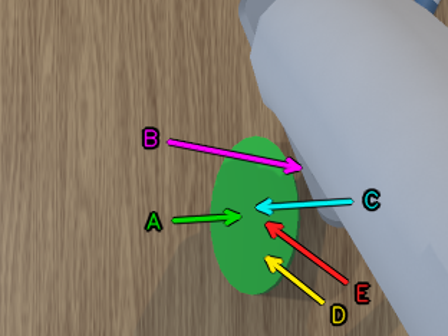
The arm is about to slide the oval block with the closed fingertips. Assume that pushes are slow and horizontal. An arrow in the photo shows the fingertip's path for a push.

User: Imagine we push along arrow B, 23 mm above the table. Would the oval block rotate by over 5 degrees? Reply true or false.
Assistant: true

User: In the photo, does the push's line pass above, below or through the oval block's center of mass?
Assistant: Above it

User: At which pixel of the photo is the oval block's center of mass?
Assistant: [256, 216]

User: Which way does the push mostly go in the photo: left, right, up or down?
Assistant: right

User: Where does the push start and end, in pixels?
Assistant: From [169, 142] to [298, 167]
